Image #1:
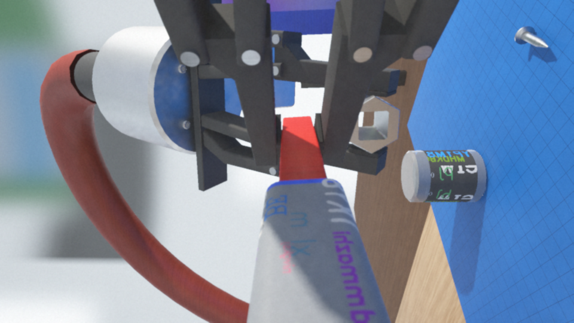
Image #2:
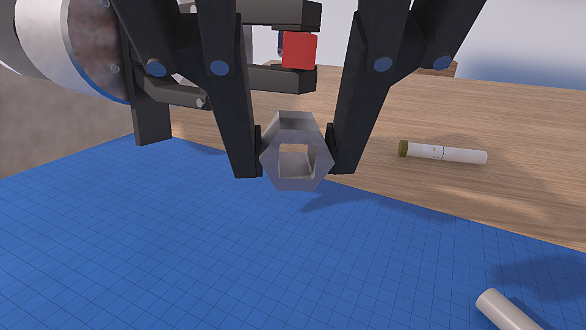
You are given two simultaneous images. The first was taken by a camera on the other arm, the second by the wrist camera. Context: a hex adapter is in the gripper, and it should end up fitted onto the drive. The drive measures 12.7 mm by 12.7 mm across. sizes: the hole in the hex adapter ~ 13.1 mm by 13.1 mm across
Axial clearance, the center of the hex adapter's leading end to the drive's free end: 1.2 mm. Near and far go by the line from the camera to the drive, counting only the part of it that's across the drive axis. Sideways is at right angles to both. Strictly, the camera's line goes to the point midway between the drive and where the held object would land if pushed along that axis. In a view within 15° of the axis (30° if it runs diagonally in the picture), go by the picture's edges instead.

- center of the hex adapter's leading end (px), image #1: (373, 126)
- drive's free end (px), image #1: (297, 130)
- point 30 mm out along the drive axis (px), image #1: (296, 114)
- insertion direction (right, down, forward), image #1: [0.00, 0.38, -0.92]
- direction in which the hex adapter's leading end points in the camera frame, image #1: [-0.02, 0.35, -0.94]
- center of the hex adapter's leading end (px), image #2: (293, 137)
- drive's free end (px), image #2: (299, 51)
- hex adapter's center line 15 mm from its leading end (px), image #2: (295, 151)
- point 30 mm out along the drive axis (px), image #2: (304, 59)
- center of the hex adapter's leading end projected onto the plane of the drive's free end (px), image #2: (292, 136)
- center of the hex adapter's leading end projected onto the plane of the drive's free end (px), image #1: (374, 126)
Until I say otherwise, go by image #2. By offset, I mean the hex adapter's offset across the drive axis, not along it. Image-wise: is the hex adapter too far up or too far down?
Too far down
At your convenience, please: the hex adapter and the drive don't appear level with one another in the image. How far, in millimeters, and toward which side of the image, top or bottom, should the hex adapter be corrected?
Toward the top, 34.0 mm
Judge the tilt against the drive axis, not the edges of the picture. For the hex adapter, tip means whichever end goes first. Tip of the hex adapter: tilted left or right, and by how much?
Left by 2°
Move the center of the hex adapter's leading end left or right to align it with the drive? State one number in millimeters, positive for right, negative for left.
2.5
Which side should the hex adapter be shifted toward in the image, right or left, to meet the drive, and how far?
Right, 2.5 mm
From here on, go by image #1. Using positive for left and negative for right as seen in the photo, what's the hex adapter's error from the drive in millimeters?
-30.9 mm
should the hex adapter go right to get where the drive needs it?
no
